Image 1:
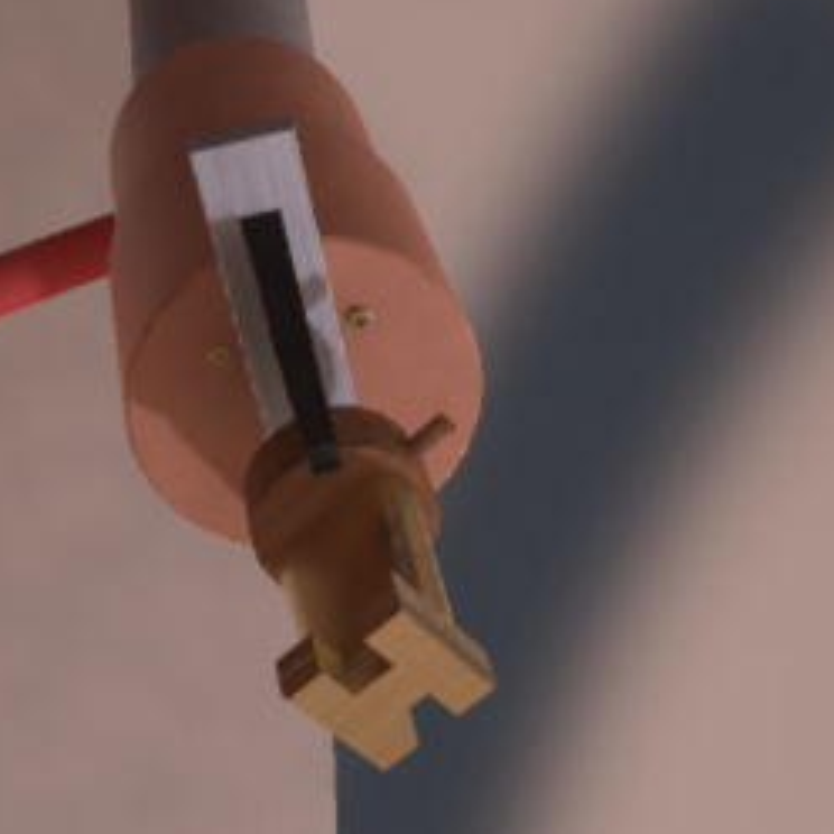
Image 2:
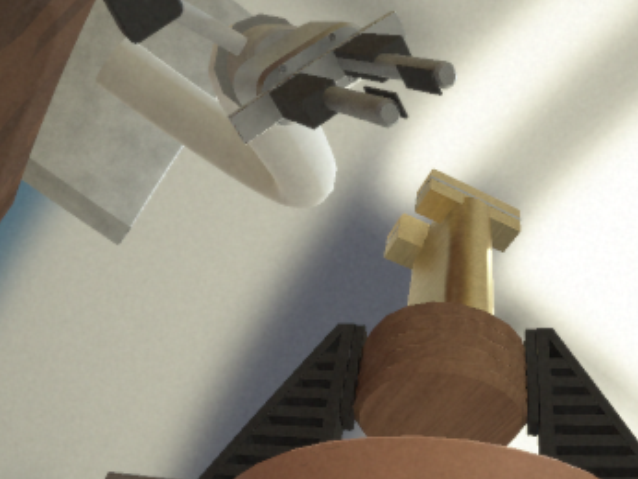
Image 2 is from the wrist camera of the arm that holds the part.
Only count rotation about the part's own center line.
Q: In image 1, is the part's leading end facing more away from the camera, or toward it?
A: toward
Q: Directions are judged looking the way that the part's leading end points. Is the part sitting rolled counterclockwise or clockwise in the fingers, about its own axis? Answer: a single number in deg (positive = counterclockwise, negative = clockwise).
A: -29.9
